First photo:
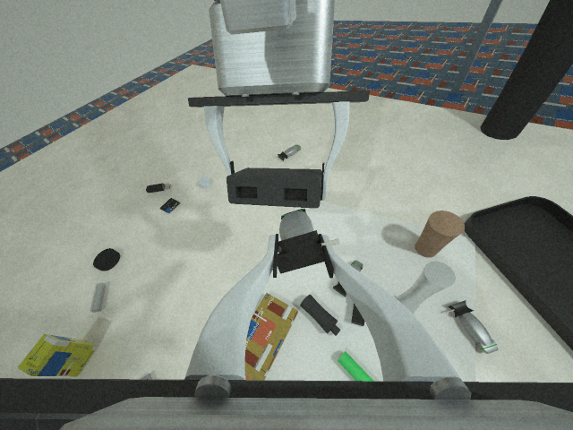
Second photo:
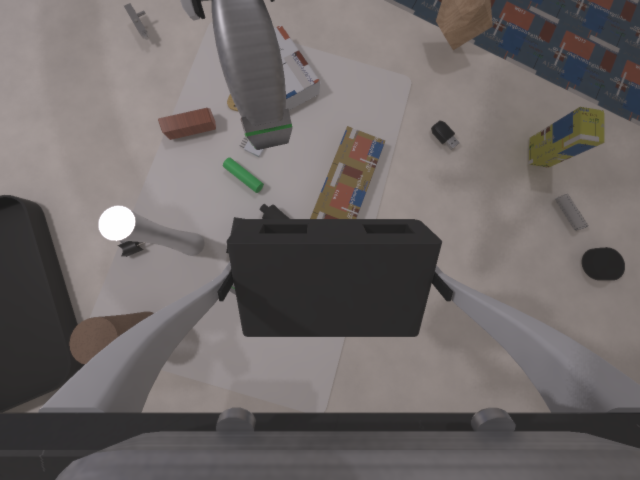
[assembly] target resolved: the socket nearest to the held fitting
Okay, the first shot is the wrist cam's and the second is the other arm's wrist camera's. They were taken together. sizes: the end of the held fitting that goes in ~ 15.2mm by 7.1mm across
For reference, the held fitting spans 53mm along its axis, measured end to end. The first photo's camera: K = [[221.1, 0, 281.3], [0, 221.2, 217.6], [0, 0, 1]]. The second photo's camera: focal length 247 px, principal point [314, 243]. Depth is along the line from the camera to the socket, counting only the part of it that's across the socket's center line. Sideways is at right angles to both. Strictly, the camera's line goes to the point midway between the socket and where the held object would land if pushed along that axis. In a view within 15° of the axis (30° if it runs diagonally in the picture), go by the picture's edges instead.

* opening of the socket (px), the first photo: [295, 194]
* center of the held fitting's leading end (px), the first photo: [294, 214]
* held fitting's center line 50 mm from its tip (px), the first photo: [299, 254]
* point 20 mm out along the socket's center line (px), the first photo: [291, 202]
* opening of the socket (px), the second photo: [284, 228]
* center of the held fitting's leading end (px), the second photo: [271, 146]
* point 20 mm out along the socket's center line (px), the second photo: [281, 173]
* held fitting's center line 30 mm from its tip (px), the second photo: [245, 38]
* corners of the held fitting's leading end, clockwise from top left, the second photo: [255, 149], [285, 143], [288, 143], [257, 150]
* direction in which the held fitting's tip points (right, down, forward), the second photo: [0.18, 0.88, 0.44]
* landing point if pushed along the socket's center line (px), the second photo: [277, 222]
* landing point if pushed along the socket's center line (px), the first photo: [299, 202]
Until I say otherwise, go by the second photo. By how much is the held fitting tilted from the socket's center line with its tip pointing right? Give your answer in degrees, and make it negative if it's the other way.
+10
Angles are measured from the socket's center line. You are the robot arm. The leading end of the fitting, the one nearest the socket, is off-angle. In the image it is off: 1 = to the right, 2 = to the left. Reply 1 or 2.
1
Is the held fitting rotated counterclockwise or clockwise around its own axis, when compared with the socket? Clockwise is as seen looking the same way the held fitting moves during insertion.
counterclockwise
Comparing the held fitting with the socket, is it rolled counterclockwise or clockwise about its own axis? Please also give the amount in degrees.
counterclockwise, 18°
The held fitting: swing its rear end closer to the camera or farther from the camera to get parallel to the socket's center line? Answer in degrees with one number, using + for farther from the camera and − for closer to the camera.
-2
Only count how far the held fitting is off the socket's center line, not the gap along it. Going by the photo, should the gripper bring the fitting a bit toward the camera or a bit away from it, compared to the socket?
A bit toward the camera, 6.1 mm.
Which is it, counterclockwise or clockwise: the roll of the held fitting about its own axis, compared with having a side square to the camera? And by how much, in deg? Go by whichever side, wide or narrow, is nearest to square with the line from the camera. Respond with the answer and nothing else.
counterclockwise, 8°
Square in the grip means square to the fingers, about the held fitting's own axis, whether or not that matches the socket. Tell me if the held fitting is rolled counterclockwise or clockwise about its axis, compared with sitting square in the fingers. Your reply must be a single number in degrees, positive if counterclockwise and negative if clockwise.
+18
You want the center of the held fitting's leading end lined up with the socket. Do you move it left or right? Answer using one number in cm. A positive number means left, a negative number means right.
-0.25
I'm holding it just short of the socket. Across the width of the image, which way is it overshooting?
To the left.
